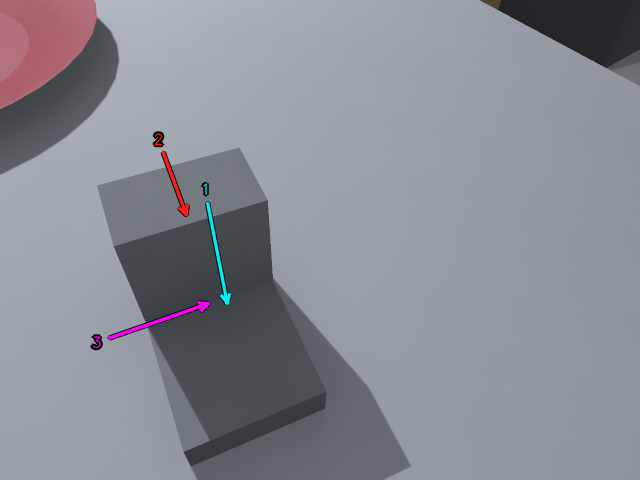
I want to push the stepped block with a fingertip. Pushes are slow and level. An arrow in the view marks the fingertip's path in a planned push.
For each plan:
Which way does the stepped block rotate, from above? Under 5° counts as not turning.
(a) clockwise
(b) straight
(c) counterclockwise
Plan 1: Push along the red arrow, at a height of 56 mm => b
